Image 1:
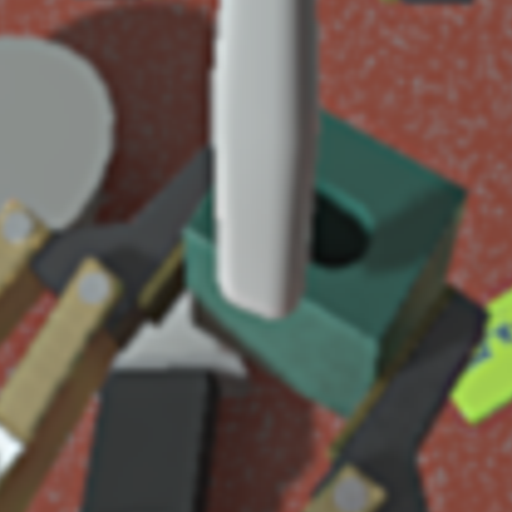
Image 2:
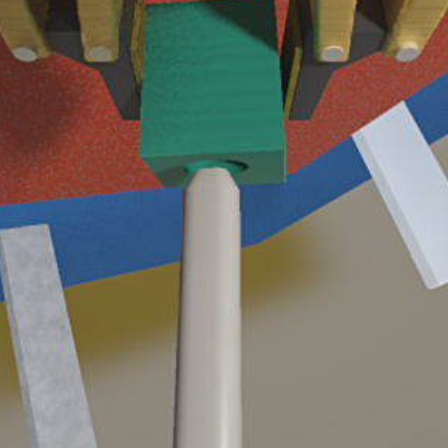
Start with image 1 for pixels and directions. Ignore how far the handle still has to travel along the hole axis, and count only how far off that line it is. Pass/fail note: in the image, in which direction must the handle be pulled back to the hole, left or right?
Right
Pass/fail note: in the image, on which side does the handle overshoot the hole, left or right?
Left
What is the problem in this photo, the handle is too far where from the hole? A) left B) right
A
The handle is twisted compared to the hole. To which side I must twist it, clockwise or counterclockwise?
Clockwise
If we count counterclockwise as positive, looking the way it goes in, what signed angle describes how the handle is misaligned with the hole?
10°
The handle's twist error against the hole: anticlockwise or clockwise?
The twist error is anticlockwise.
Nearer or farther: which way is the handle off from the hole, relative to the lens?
Nearer
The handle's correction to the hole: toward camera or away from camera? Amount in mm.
Away from camera, 12 mm.
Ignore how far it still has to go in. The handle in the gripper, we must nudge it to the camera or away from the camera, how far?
Away from the camera, 12 mm.
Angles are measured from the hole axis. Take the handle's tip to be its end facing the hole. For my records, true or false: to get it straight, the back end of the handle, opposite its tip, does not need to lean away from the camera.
False
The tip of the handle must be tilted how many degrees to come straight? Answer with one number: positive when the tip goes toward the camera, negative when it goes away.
+2°
